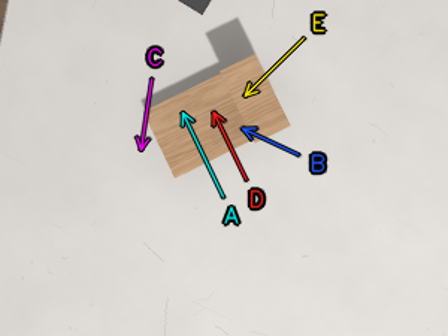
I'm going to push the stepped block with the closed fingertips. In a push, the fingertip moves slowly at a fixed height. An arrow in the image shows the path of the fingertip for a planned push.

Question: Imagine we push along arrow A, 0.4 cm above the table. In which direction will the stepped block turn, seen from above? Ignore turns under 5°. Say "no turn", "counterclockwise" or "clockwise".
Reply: clockwise
